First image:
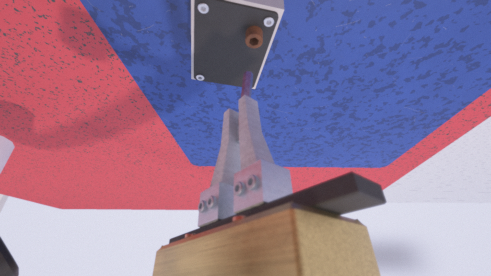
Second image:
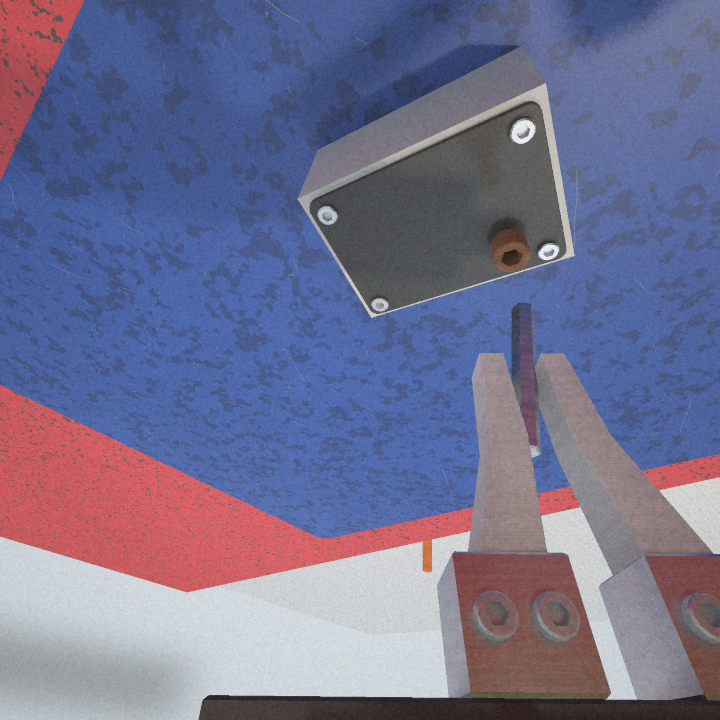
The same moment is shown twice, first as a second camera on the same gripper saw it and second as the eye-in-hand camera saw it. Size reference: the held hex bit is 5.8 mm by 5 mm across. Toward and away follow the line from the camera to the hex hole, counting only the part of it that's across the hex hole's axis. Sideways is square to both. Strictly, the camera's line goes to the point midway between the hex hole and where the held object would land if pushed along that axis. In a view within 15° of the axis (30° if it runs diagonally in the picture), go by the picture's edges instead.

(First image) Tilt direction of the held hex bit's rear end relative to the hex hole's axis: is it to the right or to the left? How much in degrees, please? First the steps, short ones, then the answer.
Tip at [248, 73]
10 mm back along its center line: [246, 87]
If it were straight, that would be at [248, 86]
The difference has a component of 1.1 px to the left
At about 1.75 px/mm, that's 1.1 / 1.75 = 0.6 mm
Its rear end leans asin(0.6 / 10) = 3° that way, so its tip points to the right
Answer: Left, 3°
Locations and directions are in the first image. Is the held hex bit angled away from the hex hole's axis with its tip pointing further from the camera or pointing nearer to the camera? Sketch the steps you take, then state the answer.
If it were straight, the held hex bit would be seen about 47° from end-on
It's seen about 53° from end-on
Its rear end leans 53 - 47 = 6° further from the camera, so its tip points nearer to the camera
Answer: Nearer
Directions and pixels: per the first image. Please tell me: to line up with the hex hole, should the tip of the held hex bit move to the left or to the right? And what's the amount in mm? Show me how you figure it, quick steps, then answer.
Tip at [248, 73], hex hole at [254, 41]
Gap along the axis ≈ 27.8 mm
Pushed straight in, it lands at [249, 40]
Its miss has a component of 4.6 px to the left
Scale that way ≈ 1.55 px/mm
Offset = 4.6 / 1.55 = 3.0 mm
Answer: Right, 3.0 mm
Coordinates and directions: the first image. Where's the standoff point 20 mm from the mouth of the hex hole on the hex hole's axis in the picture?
[253, 64]
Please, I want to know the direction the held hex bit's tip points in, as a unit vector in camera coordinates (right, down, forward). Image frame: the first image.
[0.09, -0.93, 0.36]
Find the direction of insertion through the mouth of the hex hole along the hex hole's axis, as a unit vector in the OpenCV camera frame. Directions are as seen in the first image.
[0.03, -0.89, 0.46]
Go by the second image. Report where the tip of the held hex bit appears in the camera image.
[522, 309]
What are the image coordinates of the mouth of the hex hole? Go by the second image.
[511, 258]
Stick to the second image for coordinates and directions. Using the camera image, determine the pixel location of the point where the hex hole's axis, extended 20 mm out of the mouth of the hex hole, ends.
[521, 298]
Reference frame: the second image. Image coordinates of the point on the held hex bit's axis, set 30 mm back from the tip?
[524, 397]
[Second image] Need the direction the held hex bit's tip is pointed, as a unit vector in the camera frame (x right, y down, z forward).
[0.23, -0.74, 0.64]
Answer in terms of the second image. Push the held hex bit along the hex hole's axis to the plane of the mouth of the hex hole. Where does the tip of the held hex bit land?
[509, 250]
